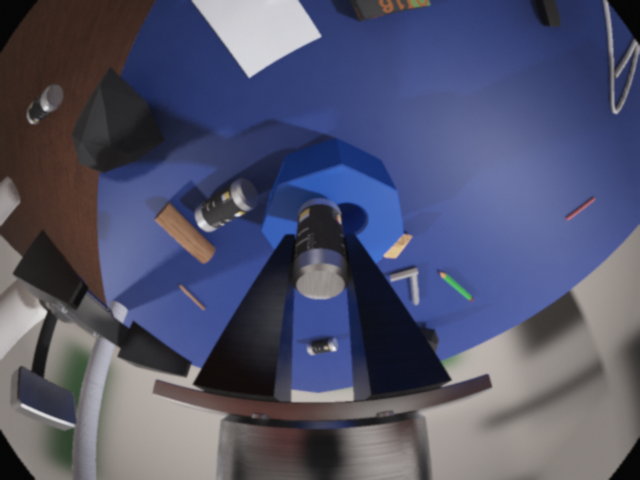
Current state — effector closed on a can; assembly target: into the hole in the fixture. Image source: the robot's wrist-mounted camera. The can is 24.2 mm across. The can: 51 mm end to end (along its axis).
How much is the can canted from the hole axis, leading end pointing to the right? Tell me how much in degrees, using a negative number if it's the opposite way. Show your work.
Leading end at [319, 214]
50 mm back along its center line: [320, 284]
If it were straight, that would be at [320, 286]
The difference has a component of 0.5 px to the right
At about 2.35 px/mm, that's 0.5 / 2.35 = 0.2 mm
Its back end leans asin(0.2 / 50) = 0° that way
Answer: 0

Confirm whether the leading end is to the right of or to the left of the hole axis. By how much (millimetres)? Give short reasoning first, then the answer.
Leading end at [319, 214], hole at [345, 221]
Gap along the axis ≈ 2.5 mm
Pushed straight in, it lands at [319, 211]
Its miss has a component of 25.0 px to the left
Scale that way ≈ 1.67 px/mm
Offset = 25.0 / 1.67 = 15.0 mm
Answer: left, 15.0 mm

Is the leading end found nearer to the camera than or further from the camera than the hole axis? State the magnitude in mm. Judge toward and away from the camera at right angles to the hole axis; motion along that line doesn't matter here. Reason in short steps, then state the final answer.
Leading end at [319, 214], hole at [345, 221]
Gap along the axis ≈ 2.5 mm
Pushed straight in, it lands at [319, 211]
Its miss has a component of 12.0 px nearer to the camera
Scale that way ≈ 1.3 px/mm
Offset = 12.0 / 1.3 = 9.2 mm
Answer: nearer, 9.2 mm
